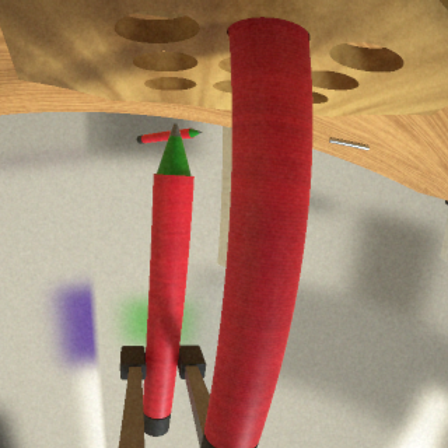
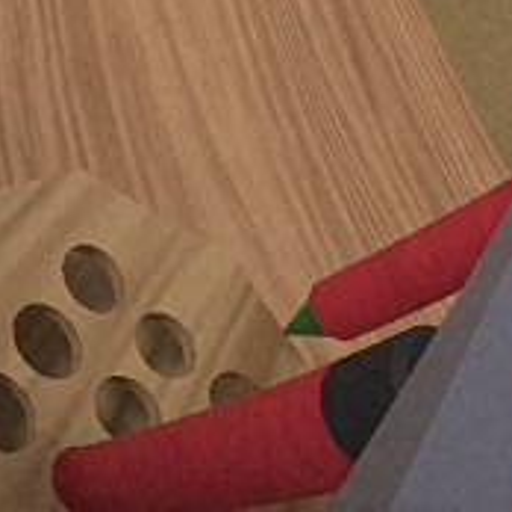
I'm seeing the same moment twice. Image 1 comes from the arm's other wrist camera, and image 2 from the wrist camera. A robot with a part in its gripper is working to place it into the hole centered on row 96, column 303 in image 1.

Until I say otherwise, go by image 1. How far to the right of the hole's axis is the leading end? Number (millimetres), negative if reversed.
-38
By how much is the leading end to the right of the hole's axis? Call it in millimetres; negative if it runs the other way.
-38
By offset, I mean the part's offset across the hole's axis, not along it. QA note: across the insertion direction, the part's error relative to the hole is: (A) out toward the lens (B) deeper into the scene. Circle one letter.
B
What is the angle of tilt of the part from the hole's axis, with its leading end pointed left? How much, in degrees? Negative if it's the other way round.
-2
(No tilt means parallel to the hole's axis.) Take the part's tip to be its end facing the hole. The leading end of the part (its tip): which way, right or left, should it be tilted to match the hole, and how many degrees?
Left, 2°
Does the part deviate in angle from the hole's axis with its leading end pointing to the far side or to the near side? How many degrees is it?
near side, 2°
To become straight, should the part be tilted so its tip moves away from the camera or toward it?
It should be tilted so its tip moves away from the camera.
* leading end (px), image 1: [175, 124]
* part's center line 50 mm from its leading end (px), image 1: [168, 270]
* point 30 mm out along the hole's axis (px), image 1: [300, 201]
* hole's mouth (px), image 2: [94, 278]
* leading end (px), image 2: [285, 332]
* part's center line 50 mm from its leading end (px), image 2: [455, 251]
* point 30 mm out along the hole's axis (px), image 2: [161, 232]
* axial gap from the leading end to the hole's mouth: 9 mm
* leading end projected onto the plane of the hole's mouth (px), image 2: [263, 342]
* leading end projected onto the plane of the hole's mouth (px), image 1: [175, 98]
